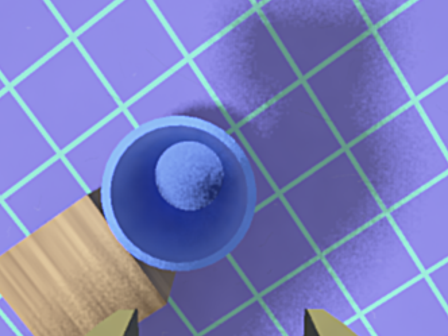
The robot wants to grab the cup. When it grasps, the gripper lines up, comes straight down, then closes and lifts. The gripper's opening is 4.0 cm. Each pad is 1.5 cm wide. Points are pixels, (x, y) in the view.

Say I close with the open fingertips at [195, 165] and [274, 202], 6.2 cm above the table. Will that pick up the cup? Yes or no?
Yes
